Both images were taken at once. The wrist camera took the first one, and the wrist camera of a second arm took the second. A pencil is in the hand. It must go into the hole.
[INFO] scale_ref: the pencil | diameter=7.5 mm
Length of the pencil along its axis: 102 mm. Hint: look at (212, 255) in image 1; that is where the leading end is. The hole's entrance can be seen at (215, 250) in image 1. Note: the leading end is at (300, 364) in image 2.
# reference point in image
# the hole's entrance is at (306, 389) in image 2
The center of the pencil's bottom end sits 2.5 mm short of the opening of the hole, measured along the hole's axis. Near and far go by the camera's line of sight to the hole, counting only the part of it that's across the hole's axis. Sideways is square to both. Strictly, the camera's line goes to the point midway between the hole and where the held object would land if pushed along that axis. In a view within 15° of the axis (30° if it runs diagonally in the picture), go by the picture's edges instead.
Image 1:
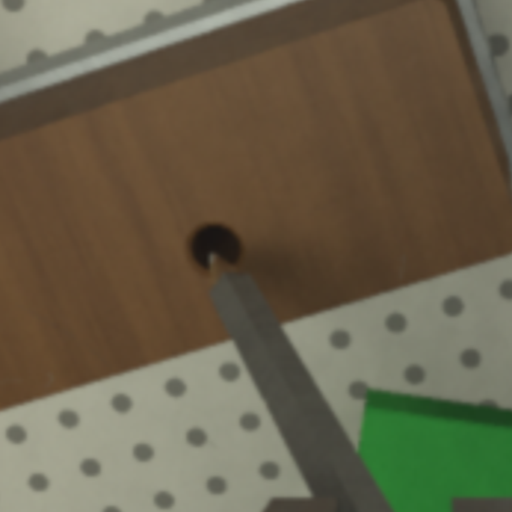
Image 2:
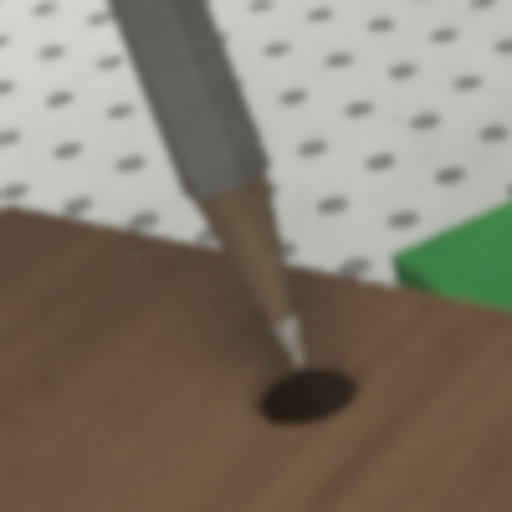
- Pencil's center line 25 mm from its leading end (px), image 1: (246, 316)
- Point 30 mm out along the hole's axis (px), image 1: (180, 325)
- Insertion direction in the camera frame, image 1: [0.03, -0.33, 0.94]
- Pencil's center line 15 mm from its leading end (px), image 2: (234, 197)
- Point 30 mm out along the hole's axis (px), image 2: (239, 72)
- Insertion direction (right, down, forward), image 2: [0.08, 0.89, 0.44]
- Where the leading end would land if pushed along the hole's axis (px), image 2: (305, 389)
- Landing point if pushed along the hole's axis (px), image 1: (215, 250)
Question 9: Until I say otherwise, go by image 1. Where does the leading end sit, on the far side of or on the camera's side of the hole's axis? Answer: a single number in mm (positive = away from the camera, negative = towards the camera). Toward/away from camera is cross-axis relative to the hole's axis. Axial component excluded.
0.0
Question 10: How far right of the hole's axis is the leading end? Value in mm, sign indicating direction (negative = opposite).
0.0
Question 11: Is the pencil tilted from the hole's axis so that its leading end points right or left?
Left
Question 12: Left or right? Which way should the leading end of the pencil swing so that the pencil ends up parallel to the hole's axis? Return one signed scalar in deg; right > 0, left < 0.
18
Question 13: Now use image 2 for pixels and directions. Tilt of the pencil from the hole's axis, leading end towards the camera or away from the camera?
Towards
